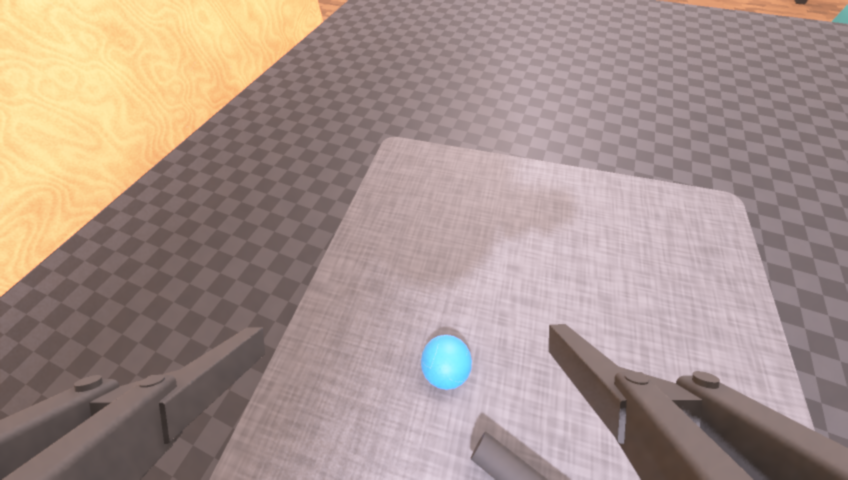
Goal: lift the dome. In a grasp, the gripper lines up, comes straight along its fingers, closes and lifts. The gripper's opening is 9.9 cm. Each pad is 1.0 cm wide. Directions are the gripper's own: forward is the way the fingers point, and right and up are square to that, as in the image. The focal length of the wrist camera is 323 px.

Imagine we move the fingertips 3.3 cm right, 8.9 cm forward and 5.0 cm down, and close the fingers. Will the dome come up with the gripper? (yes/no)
yes

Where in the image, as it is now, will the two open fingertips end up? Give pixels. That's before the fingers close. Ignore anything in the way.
(392, 353) and (547, 352)

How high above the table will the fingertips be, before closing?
0.5 cm
